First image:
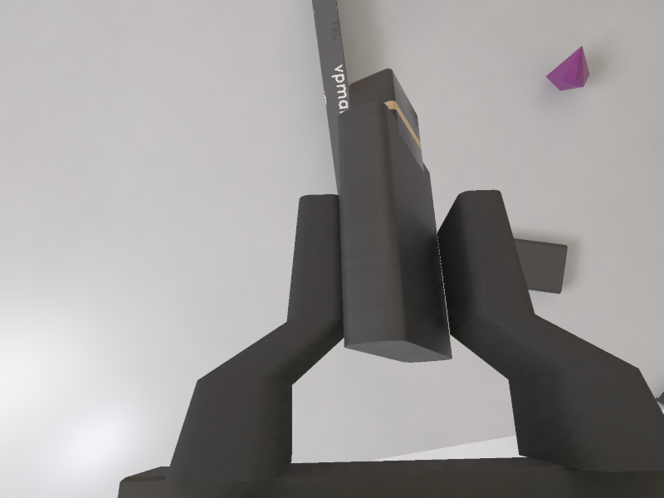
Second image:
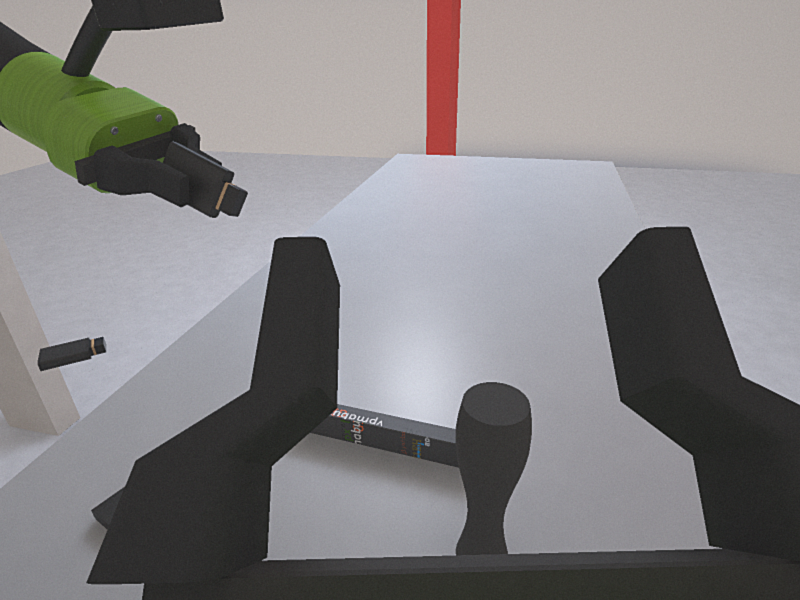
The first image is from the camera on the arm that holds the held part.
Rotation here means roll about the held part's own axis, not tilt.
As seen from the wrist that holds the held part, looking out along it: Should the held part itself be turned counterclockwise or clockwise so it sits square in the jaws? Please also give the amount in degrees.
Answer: 28° clockwise

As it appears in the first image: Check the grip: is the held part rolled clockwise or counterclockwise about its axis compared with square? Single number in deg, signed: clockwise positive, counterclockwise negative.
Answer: -28

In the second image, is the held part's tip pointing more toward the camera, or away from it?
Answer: toward

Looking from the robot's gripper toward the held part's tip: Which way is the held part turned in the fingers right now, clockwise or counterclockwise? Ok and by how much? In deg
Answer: 28° counterclockwise

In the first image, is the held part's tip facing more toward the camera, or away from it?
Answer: away

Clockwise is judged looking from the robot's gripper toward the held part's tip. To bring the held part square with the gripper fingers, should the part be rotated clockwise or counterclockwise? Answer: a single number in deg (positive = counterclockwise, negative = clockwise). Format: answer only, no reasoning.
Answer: -28
